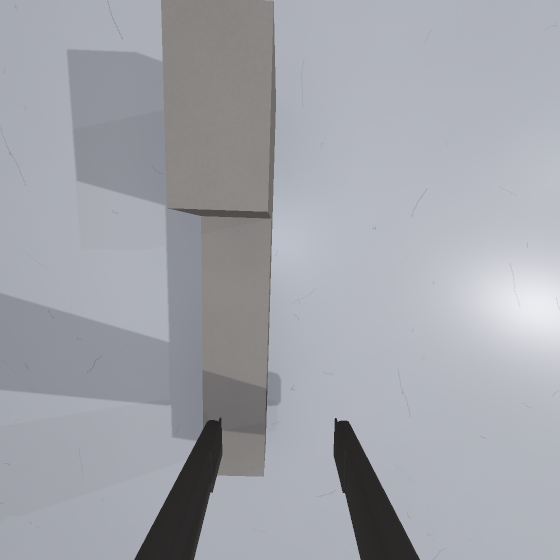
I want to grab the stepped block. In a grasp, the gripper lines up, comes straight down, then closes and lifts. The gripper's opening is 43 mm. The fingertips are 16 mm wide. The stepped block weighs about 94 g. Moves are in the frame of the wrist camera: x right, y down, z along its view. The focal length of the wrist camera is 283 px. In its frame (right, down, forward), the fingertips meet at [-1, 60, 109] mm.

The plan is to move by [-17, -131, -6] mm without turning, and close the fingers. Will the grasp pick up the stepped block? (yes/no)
yes

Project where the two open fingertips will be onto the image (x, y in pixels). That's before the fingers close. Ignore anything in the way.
[170, 84] and [289, 85]

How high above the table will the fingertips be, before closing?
9 mm

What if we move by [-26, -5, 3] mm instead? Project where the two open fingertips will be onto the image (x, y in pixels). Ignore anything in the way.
[157, 420] and [266, 420]
